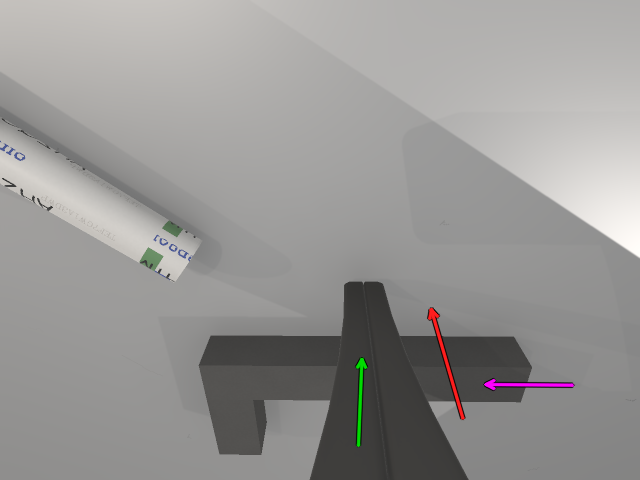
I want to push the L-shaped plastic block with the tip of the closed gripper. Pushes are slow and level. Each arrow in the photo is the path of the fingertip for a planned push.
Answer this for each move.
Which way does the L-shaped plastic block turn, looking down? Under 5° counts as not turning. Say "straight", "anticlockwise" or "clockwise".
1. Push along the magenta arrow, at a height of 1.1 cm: straight
